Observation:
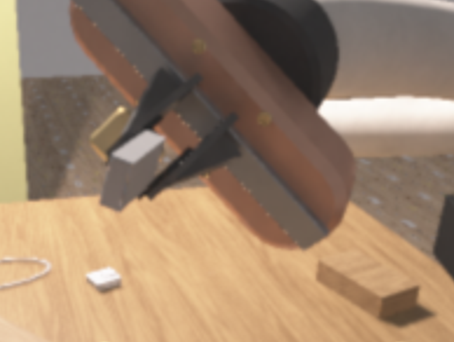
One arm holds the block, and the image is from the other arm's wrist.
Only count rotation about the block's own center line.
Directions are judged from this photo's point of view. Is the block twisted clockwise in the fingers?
No
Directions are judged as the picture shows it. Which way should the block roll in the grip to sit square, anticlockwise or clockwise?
Clockwise
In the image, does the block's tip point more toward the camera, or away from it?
Toward
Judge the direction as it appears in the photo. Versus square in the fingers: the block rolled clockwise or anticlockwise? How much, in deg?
28° anticlockwise
